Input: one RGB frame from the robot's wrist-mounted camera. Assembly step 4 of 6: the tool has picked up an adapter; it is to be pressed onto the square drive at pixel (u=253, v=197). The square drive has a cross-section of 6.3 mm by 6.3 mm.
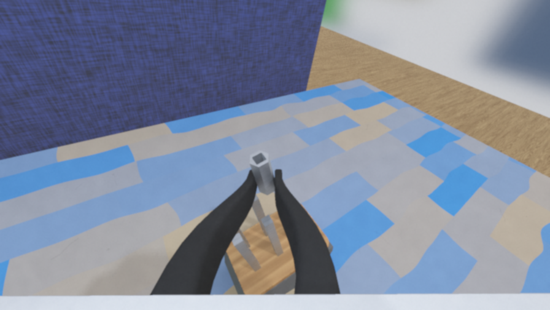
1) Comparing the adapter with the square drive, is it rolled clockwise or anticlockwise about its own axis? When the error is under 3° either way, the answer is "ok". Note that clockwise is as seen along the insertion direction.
ok
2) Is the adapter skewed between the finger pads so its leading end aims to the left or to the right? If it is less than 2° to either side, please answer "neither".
Right
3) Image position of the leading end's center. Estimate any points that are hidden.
(267, 187)
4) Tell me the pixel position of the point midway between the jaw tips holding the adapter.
(266, 178)
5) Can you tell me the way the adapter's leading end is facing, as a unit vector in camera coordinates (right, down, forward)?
[0.13, 0.64, 0.76]
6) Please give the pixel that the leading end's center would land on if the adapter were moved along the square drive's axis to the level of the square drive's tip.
(269, 193)
